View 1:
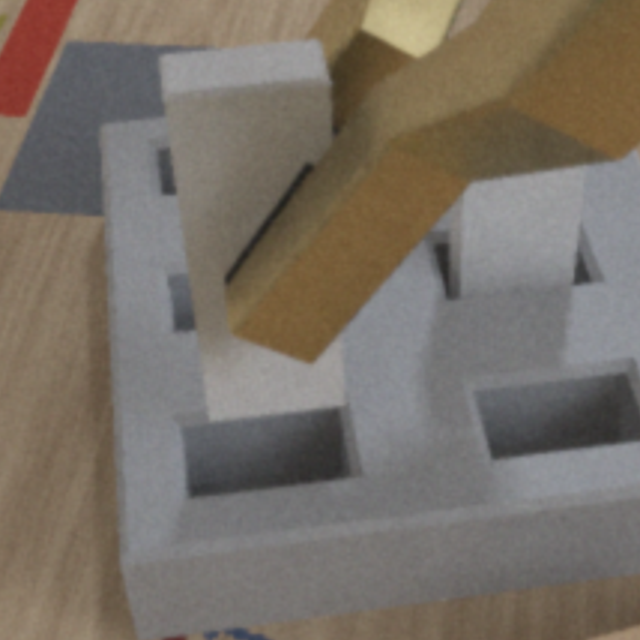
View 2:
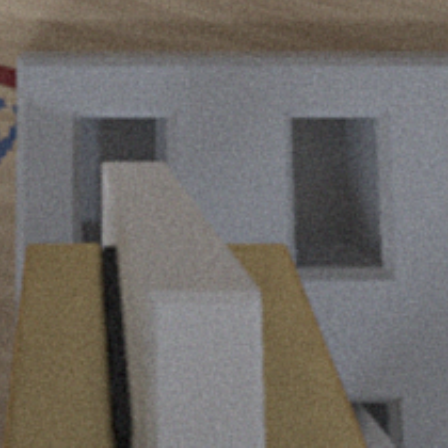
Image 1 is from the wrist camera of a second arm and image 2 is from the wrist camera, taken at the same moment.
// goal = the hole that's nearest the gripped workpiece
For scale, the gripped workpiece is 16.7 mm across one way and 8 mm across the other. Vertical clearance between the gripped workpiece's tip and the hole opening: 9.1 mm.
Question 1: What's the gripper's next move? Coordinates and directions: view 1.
Shift the gripped workpiece 2 mm to the left. Then slide it straight in.
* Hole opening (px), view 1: [264, 445]
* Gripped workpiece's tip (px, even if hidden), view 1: [274, 393]
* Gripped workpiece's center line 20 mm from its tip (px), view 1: [262, 271]
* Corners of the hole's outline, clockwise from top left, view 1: [179, 420], [338, 400], [352, 471], [185, 492]
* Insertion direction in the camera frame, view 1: [0.02, 0.67, 0.74]
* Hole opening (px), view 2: [125, 194]
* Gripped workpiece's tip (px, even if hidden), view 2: [133, 226]
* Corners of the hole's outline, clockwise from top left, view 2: [81, 118], [168, 118], [170, 271], [82, 271]
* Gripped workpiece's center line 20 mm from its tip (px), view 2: [153, 280]
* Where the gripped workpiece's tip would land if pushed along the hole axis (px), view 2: [126, 208]
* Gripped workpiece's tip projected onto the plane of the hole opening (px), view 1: [279, 443]

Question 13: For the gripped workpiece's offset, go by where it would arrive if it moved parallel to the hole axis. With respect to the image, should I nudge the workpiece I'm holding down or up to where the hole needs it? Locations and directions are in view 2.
up

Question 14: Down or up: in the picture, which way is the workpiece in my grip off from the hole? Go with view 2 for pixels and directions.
down
